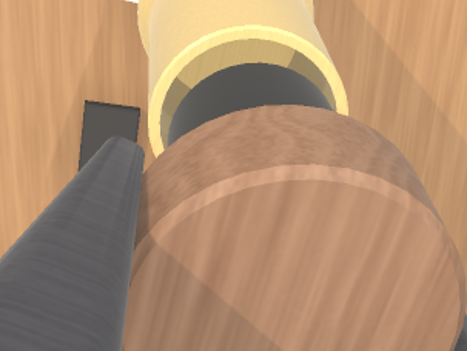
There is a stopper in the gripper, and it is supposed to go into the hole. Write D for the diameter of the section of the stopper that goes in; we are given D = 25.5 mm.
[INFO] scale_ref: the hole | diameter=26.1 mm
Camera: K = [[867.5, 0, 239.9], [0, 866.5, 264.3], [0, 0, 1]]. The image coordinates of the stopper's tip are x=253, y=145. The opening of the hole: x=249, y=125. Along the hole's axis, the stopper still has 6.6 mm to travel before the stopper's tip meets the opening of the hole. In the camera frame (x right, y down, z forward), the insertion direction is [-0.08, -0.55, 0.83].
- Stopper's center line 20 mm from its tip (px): x=268, y=216
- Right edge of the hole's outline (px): x=336, y=106
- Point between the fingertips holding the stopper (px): x=269, y=240
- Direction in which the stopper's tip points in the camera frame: [-0.08, -0.55, 0.83]
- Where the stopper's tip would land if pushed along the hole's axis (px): x=249, y=125
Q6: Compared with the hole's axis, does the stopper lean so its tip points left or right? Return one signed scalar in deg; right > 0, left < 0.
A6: 0.0
